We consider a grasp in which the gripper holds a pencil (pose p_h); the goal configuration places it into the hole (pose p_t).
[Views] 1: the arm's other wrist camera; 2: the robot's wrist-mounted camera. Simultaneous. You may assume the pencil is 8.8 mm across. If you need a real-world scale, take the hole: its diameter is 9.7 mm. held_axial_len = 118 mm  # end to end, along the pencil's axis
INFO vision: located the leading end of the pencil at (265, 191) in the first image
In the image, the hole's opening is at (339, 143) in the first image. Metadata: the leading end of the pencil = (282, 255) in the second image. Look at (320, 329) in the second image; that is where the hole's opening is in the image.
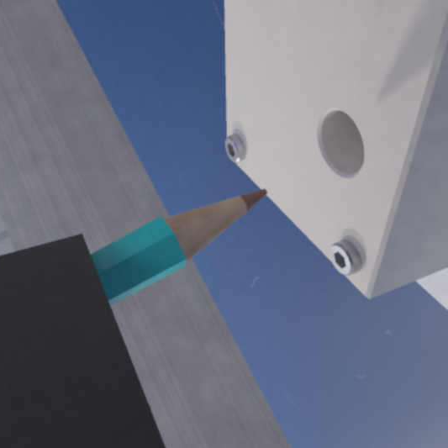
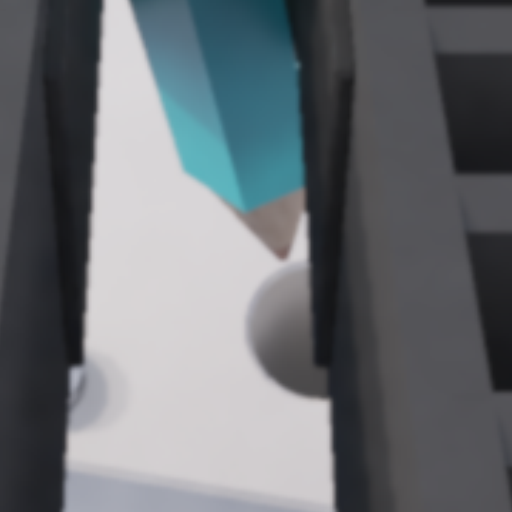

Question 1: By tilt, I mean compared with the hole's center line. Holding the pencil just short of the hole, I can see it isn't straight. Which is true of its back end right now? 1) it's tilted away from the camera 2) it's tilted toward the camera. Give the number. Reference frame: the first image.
1
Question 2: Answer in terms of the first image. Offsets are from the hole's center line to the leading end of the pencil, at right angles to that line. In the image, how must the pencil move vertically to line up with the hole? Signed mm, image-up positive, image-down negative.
+2.3 mm
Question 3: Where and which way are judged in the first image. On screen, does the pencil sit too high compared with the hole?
No
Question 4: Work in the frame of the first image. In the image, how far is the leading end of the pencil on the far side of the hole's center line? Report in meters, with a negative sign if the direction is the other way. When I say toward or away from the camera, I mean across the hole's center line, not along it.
0.0019
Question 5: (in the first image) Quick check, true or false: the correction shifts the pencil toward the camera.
True
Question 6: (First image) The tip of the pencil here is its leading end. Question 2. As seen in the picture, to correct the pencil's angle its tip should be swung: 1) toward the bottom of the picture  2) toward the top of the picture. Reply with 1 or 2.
1
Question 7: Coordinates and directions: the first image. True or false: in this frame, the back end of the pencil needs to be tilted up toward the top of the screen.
True
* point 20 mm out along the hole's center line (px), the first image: (210, 197)
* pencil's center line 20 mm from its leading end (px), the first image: (146, 255)
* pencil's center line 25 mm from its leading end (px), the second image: (233, 54)
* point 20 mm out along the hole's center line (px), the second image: (337, 197)
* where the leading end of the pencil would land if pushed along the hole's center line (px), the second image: (277, 326)
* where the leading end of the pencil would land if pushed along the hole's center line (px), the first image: (338, 161)
